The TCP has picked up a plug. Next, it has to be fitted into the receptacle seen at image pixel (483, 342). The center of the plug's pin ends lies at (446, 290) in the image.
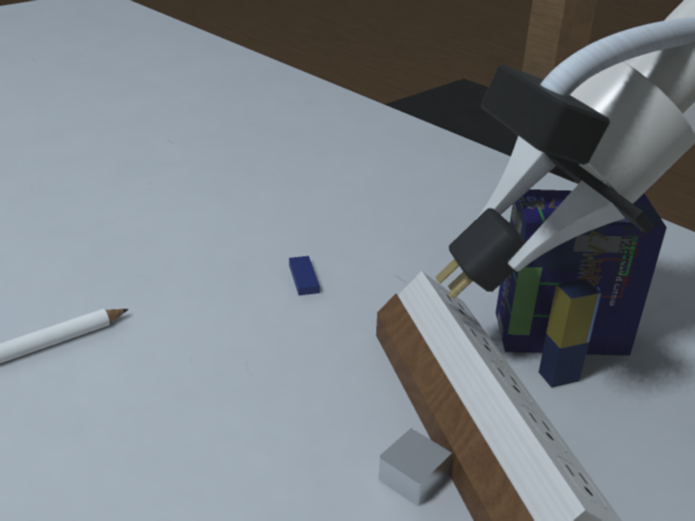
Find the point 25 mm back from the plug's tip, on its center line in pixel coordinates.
(477, 262)

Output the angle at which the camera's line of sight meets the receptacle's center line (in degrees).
80 degrees

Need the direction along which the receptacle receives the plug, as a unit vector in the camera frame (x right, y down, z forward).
[-0.67, 0.71, 0.22]

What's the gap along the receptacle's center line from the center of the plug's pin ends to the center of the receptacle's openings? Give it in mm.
8.6 mm

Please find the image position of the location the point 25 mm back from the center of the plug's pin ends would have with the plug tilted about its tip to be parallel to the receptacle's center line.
(476, 260)

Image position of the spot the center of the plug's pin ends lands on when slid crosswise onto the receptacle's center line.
(493, 332)

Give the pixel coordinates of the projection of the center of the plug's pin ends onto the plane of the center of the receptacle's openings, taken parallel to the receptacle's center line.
(437, 300)

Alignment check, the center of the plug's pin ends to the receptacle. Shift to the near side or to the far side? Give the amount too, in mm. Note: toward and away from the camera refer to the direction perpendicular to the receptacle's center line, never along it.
Can't tell exactly from this view: somewhere between 2.0 mm to the far side and 17.0 mm to the far side. A closer look or another angle would help.

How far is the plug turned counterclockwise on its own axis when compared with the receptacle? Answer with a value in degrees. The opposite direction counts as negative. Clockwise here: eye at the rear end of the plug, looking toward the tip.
2

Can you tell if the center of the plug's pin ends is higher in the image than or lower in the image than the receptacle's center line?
Higher
